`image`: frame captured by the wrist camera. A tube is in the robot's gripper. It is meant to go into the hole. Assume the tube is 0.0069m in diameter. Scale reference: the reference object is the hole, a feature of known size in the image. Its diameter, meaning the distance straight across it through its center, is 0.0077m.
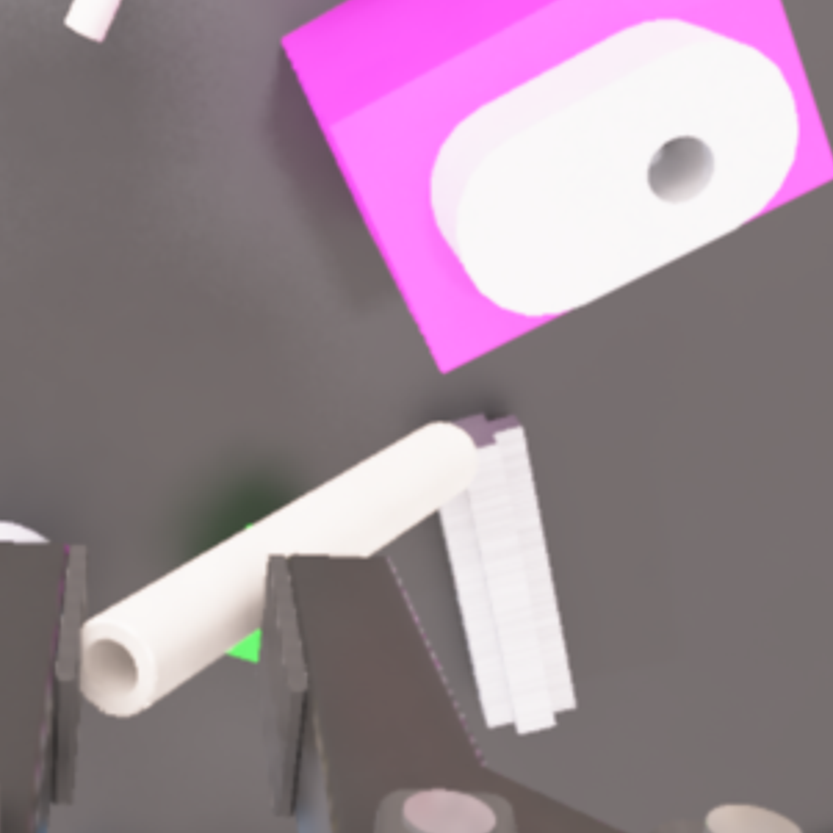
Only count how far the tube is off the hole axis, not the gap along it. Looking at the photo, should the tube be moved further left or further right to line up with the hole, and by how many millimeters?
Further right, 33 mm
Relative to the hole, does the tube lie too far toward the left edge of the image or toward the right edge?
It lies too far toward the left edge.
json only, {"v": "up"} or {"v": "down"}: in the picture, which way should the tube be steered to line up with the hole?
{"v": "up"}
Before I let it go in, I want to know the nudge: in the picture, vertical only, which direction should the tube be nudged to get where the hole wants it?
Up
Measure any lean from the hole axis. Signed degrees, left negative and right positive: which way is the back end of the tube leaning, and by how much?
-30°
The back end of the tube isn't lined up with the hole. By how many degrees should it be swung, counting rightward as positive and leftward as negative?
+30°
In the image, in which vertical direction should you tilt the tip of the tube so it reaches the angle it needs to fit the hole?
Up
